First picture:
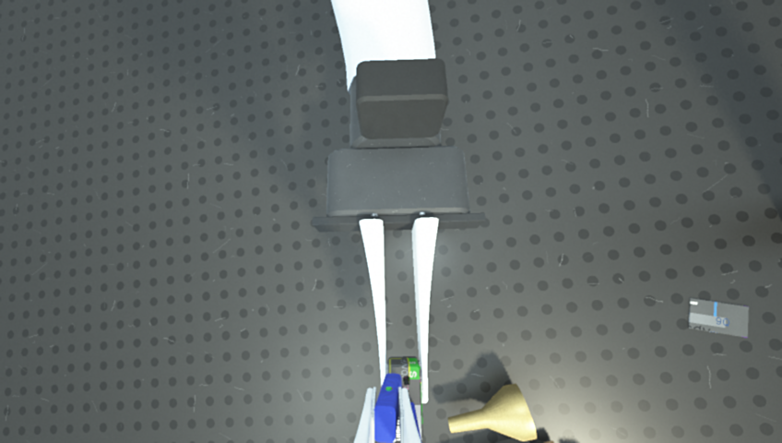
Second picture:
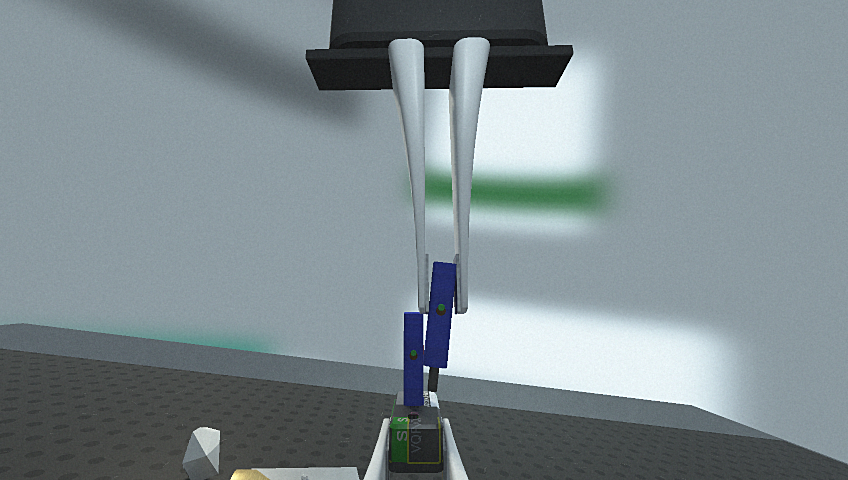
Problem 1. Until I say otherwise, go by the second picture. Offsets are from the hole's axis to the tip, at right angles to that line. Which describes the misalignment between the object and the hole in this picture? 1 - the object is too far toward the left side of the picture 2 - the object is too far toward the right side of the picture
2

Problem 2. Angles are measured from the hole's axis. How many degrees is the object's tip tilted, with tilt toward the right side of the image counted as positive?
-6°

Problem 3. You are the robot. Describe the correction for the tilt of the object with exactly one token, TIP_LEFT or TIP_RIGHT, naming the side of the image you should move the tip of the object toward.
TIP_RIGHT

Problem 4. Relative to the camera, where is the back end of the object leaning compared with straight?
Toward the camera

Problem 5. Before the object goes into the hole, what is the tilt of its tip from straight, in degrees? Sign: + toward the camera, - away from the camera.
-2°

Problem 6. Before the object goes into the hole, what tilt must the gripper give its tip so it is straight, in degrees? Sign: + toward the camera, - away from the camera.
+2°

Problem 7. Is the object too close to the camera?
Yes.

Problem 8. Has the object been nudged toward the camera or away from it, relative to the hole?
Toward it
